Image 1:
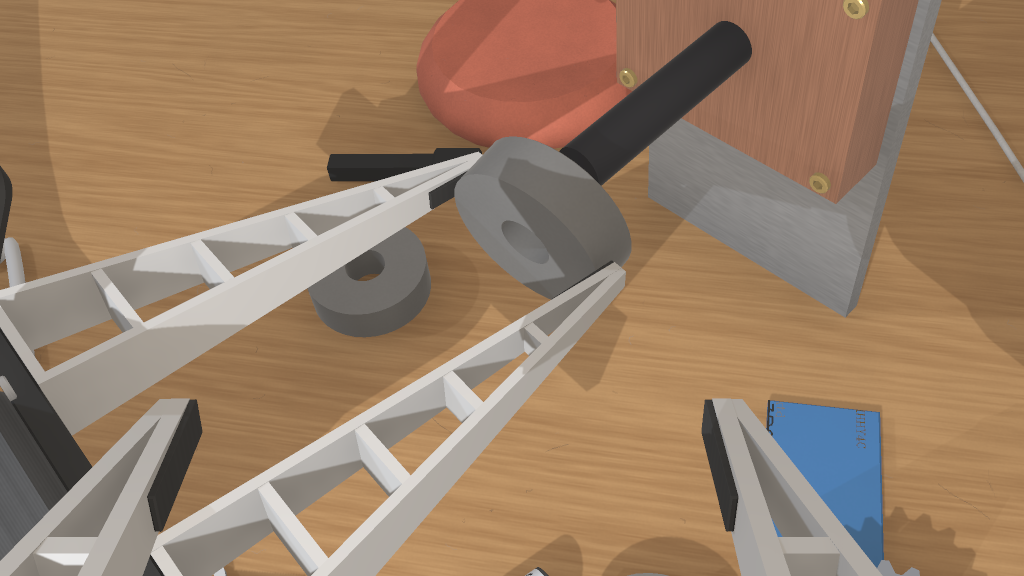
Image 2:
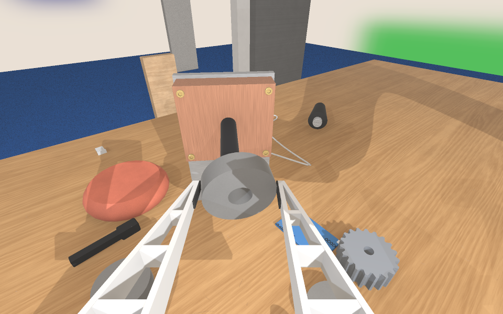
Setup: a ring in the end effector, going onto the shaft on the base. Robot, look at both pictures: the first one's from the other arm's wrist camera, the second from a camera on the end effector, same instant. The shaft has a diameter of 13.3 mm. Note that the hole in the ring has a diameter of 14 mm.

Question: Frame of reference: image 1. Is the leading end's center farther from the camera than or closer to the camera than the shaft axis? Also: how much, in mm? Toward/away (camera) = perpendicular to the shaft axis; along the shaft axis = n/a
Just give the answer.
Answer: closer, 1 mm

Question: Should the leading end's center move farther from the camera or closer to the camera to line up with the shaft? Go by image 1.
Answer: farther

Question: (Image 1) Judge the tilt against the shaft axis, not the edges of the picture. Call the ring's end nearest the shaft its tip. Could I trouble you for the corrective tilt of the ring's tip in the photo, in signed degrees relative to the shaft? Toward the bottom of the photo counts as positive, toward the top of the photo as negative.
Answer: +8°

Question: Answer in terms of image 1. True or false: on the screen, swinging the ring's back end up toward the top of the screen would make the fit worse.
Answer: False
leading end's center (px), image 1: [558, 204]
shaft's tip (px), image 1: [578, 170]
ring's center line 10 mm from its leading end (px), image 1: [533, 232]
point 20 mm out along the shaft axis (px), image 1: [521, 216]
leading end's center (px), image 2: [236, 179]
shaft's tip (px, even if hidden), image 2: [230, 167]
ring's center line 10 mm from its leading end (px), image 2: [239, 191]
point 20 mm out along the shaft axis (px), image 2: [231, 189]
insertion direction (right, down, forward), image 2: [-0.10, -0.57, 0.82]
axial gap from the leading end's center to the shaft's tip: 11 mm
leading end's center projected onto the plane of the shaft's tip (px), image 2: [235, 168]
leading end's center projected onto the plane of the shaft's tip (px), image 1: [588, 179]

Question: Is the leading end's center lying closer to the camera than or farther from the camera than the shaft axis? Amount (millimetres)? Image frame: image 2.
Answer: farther, 1 mm

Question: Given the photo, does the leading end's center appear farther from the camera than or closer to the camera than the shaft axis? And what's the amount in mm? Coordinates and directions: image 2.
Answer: farther, 1 mm

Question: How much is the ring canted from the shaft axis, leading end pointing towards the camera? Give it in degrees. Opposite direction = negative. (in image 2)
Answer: 5

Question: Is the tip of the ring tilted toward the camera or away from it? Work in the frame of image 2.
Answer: toward
